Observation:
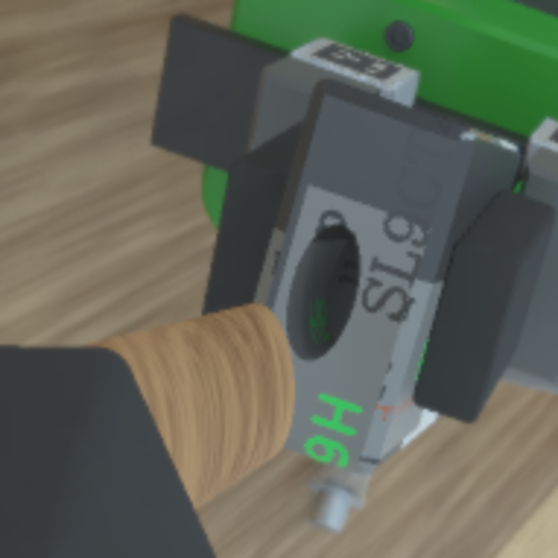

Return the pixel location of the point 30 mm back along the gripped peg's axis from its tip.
(179, 419)
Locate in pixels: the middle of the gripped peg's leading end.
(261, 382)
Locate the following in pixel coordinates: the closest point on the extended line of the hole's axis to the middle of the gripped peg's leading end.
(258, 307)
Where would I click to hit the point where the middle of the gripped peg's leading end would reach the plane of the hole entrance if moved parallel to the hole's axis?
(325, 356)
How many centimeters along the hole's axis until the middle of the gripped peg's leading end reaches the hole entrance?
Hard to tell when looking along the axis: about 2.50 to 4.60 cm. A look from the side would settle it.
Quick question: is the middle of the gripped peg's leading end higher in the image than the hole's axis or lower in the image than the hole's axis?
Lower
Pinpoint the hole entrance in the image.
(323, 292)
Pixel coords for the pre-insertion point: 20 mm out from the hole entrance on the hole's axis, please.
(282, 302)
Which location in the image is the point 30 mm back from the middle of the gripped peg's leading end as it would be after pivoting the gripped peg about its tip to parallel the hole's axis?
(170, 419)
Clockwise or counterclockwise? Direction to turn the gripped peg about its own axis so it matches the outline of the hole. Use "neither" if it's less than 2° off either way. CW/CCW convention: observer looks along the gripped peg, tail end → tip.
Clockwise
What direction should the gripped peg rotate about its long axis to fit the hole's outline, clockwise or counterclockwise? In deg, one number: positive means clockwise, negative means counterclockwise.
+18.3
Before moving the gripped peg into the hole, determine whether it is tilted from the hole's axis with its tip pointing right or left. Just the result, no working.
Left
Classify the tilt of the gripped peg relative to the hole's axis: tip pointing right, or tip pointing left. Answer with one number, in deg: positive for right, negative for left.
-1.5
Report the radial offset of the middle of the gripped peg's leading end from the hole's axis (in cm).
0.79 cm
